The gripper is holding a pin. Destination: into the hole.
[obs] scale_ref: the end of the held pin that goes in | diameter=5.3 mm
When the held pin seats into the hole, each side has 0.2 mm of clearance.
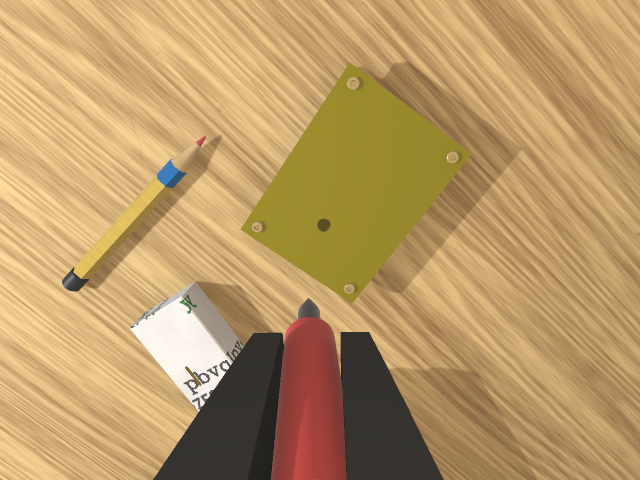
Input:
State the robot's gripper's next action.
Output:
Tilt the pin's tail end 5° left and 2° away from the camera, pivoting on its leading end. Move the pin 1 mm right and 3 mm toward the camera. Then guide it straight in.
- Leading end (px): (308, 299)
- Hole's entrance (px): (323, 225)
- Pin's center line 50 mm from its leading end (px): (312, 443)
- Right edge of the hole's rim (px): (330, 226)
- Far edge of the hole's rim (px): (322, 231)
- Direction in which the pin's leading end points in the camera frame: [-0.04, -0.26, 0.96]
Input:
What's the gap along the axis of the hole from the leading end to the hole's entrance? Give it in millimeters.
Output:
Hard to tell from nearly end-on: about 54 to 72 mm. A side view would settle it.
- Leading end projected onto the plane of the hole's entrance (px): (321, 231)
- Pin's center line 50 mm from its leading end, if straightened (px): (281, 450)
